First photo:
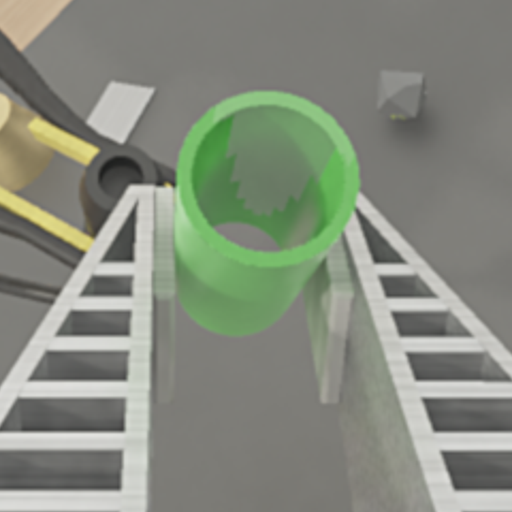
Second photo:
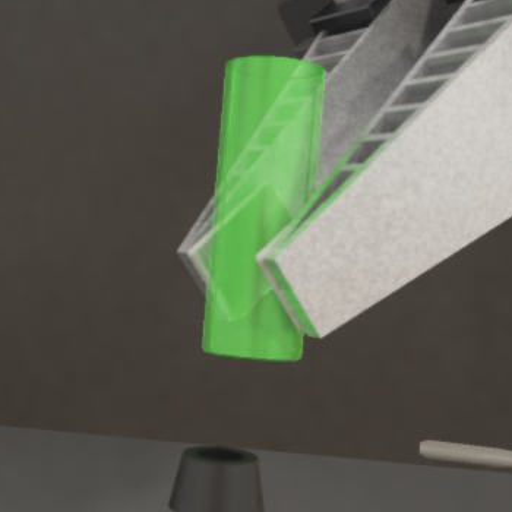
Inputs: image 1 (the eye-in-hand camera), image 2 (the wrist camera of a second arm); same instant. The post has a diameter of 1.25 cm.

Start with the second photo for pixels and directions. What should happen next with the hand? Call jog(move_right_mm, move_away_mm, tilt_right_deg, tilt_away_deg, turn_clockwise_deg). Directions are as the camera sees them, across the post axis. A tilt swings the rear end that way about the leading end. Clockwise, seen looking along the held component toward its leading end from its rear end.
jog(-3.3, -21.0, -1, -1, 0)
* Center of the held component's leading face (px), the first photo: (235, 273)
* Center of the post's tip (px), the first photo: (120, 177)
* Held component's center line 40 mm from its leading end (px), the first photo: (264, 189)
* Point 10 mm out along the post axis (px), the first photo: (117, 154)
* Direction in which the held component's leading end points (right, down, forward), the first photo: [-0.01, 0.28, 0.96]
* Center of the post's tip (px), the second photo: (220, 454)
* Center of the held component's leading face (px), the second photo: (251, 354)
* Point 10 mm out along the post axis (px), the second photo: (226, 377)
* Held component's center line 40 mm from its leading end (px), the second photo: (273, 93)
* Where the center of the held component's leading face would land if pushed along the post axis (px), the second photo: (246, 424)
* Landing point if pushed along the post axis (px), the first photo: (229, 290)
